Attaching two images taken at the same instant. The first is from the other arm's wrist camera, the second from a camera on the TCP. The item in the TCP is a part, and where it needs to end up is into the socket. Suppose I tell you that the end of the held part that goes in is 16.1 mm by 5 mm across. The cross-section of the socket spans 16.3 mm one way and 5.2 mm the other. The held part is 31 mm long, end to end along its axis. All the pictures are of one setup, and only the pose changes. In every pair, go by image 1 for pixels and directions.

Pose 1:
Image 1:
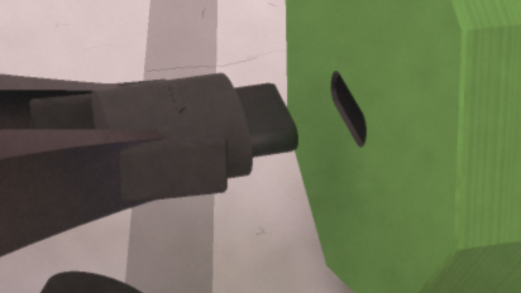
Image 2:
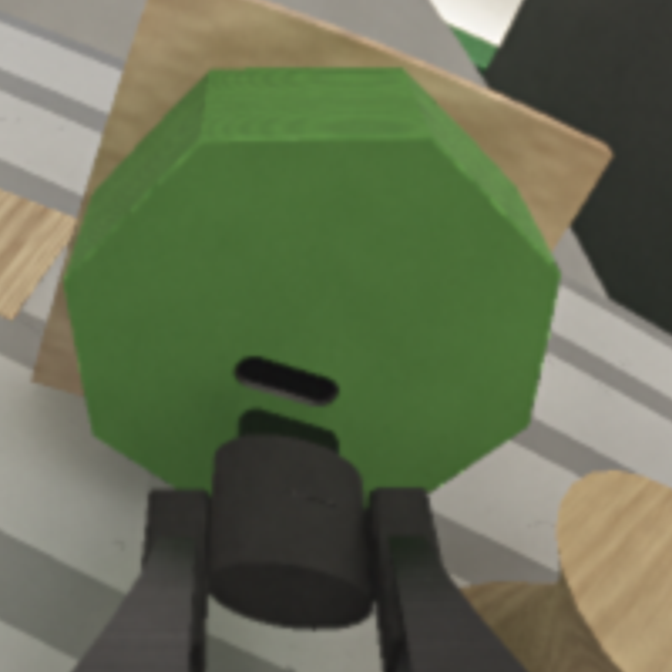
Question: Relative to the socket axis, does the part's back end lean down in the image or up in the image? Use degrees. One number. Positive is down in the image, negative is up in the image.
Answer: +1
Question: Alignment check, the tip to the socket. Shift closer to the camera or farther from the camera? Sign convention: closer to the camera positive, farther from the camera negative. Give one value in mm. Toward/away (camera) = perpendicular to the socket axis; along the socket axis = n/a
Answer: 0.0
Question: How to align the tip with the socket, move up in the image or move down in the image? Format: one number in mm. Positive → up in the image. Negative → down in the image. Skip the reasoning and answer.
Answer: 0.0
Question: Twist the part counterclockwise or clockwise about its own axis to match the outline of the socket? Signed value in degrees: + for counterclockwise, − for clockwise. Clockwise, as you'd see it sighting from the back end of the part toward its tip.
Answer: +1

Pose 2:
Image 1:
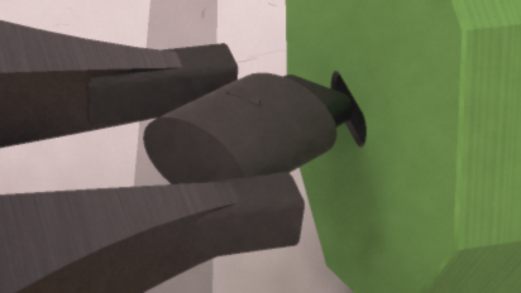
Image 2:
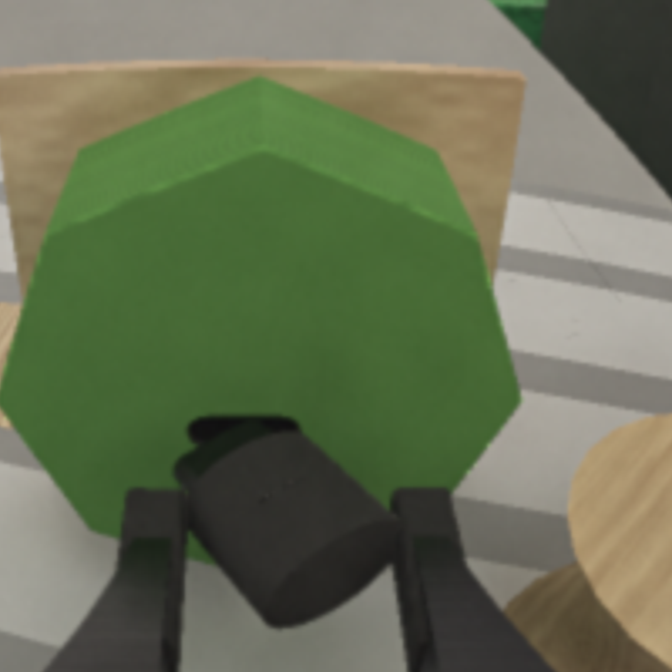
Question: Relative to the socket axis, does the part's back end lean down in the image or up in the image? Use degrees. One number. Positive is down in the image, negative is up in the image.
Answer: +15
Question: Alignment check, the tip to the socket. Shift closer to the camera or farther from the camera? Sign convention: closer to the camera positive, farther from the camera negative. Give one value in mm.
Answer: +3.0
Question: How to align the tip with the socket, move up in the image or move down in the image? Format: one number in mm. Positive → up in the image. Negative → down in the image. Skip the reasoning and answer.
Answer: -2.6
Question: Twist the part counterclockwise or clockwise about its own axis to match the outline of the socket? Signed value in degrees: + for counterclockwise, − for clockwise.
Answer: -10

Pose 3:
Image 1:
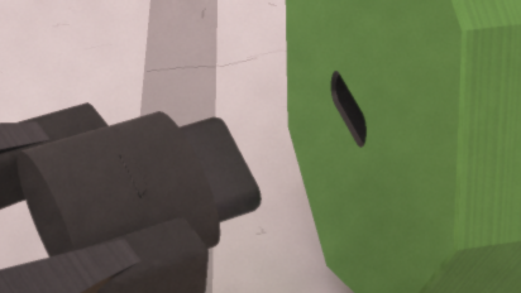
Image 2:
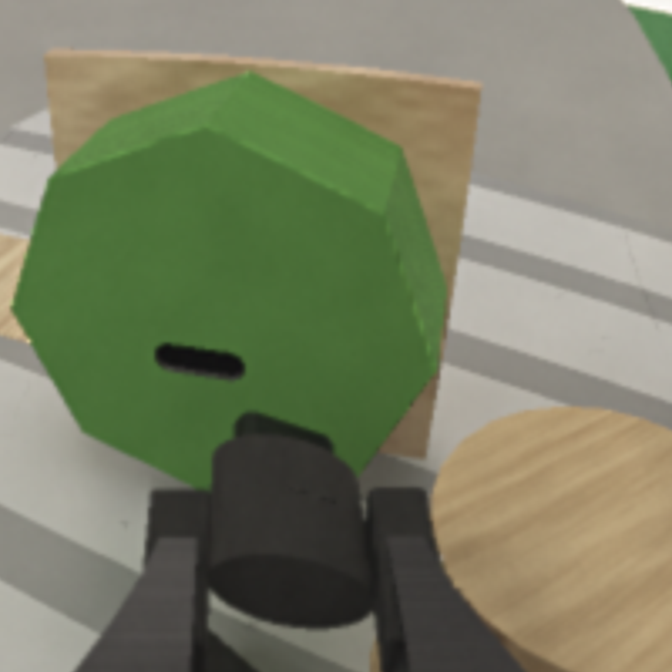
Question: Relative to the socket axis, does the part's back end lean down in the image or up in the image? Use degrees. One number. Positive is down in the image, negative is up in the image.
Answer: +9
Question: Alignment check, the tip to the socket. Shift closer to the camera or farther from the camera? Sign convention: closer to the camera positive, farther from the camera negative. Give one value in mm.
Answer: -22.5
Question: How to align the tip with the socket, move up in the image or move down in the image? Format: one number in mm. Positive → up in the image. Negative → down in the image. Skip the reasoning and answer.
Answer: +6.3
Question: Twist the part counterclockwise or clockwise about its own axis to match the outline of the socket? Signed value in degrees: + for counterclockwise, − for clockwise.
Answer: +23

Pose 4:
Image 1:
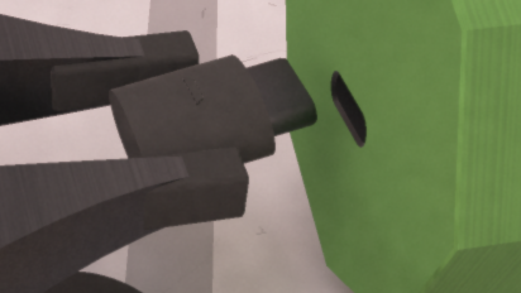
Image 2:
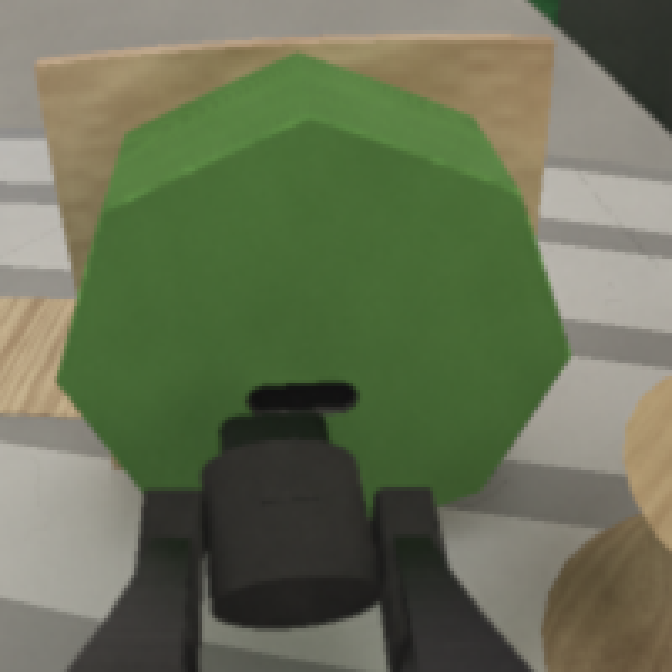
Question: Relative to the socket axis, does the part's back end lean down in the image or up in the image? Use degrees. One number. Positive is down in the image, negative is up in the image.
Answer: +9
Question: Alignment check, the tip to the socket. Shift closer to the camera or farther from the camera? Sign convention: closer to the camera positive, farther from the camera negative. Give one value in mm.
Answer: +3.0
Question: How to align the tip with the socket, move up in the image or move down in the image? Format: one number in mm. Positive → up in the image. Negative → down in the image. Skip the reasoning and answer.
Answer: -4.0
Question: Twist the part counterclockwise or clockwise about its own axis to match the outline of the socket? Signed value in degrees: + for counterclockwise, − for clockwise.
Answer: +3

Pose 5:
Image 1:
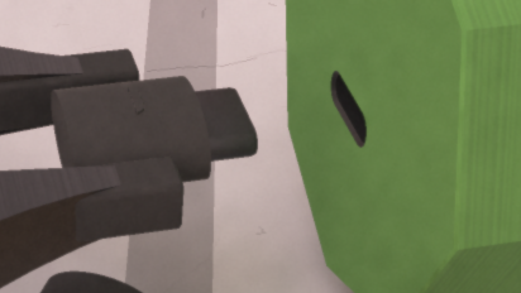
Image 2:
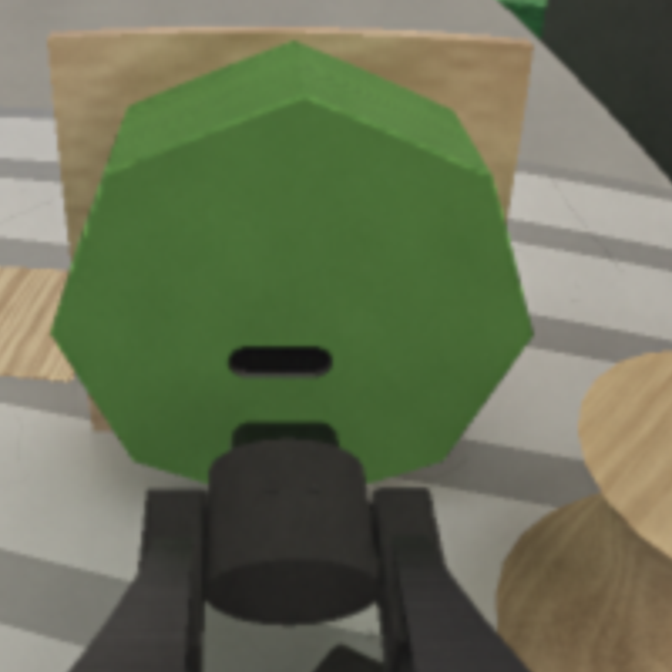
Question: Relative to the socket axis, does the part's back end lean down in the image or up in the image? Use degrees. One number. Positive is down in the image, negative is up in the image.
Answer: 0
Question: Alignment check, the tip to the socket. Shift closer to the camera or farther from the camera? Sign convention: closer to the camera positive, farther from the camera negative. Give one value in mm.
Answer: 0.0
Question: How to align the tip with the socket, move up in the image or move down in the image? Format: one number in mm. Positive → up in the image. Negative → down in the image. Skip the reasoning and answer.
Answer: 0.0
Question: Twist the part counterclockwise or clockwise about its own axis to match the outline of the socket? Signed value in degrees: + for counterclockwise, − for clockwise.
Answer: 0

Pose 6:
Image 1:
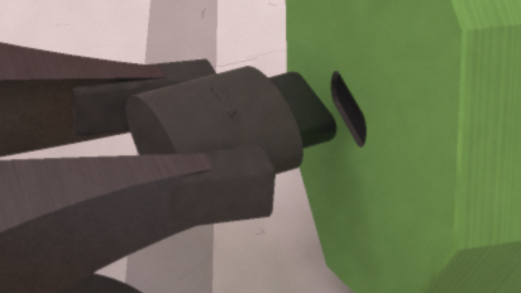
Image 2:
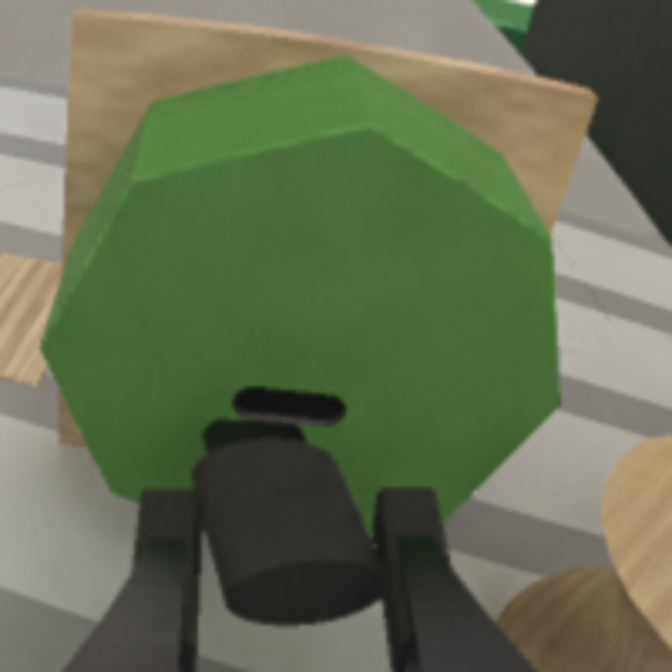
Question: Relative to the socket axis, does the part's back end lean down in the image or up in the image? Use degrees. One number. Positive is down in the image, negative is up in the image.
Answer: +8
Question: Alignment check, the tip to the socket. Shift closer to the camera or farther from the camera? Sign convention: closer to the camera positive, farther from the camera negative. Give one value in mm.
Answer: +5.8
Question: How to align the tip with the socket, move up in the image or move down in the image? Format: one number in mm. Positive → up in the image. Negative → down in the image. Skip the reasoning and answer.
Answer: -1.3
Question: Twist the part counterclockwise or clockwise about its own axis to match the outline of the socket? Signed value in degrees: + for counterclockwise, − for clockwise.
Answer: +8
